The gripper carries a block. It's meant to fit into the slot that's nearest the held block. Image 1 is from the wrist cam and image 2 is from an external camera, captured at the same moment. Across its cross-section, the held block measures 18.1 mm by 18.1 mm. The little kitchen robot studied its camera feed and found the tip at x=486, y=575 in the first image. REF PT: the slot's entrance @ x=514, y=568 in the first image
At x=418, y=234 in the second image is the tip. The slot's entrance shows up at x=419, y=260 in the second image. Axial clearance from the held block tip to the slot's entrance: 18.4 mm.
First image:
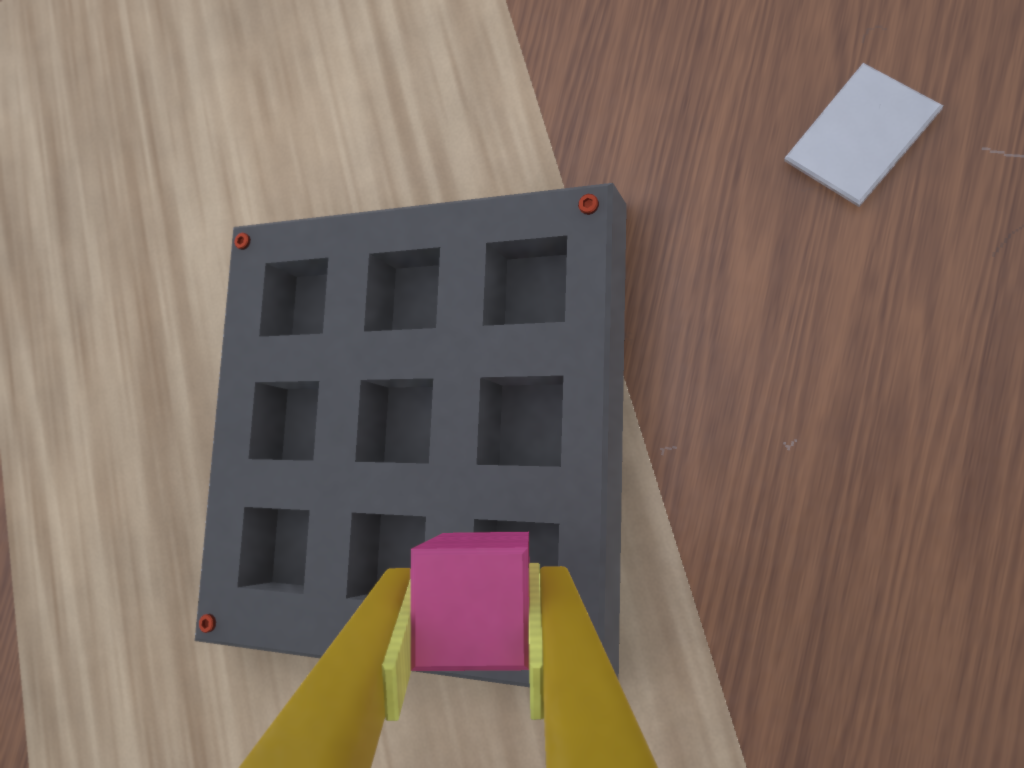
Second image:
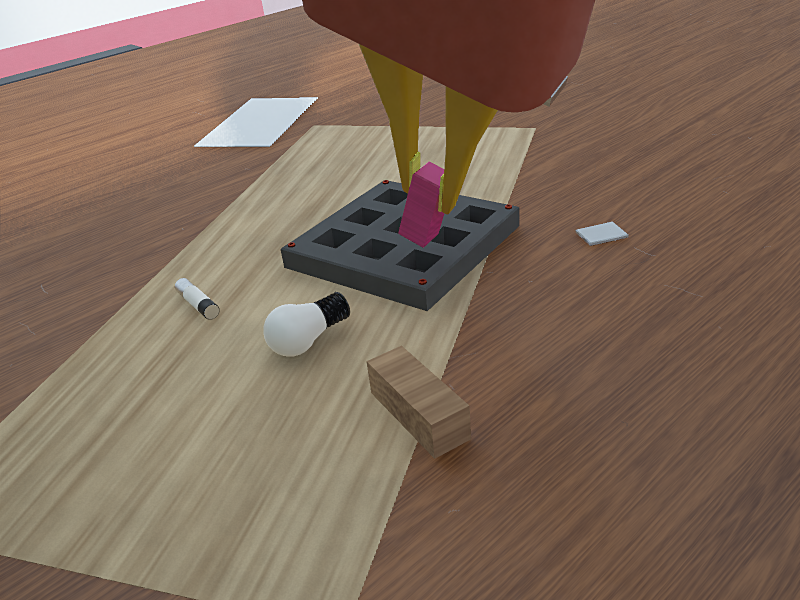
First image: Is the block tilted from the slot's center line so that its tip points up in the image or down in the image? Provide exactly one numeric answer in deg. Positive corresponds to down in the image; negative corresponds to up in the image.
-5
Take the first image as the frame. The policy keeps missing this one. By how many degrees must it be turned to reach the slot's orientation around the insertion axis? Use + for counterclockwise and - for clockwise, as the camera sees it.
-3°
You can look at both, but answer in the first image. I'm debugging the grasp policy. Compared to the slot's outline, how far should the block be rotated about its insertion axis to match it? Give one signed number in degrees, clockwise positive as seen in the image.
3°
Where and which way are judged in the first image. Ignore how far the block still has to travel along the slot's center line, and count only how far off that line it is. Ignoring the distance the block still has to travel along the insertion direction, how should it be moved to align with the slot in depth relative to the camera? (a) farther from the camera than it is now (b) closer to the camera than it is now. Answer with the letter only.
a
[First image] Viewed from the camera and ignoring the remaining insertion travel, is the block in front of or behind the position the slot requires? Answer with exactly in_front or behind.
in_front
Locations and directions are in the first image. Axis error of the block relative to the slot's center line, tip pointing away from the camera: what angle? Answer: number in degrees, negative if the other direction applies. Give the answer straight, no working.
19
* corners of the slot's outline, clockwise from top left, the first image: x=474, y=519, x=559, y=523, x=556, y=620, x=470, y=611
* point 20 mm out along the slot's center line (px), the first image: x=479, y=575
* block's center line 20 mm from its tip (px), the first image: x=480, y=588
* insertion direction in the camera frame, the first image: [0.37, 0.15, 0.92]
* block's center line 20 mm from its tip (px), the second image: x=425, y=208
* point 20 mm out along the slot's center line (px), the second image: x=416, y=232
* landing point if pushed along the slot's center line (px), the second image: x=420, y=261
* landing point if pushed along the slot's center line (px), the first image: x=517, y=568
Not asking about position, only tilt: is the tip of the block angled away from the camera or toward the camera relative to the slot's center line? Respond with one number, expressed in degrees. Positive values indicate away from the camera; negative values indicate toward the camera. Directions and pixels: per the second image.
12
